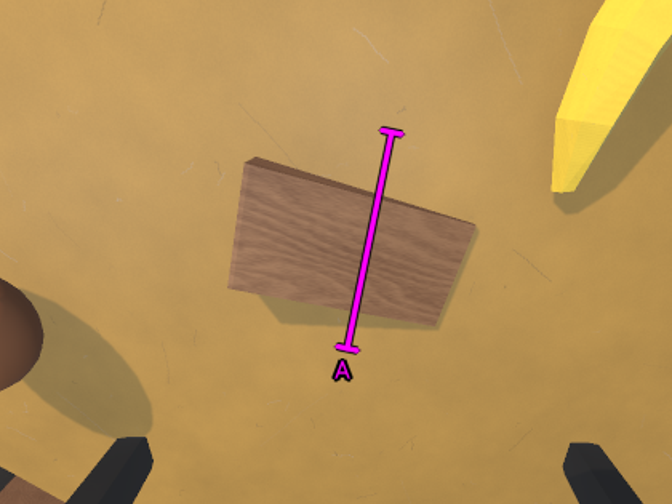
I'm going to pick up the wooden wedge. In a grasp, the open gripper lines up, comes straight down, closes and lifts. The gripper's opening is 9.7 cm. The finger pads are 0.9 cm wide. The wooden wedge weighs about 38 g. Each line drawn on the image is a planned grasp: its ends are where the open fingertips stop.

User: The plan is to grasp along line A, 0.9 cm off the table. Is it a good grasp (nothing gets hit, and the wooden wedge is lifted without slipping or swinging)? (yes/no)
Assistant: yes
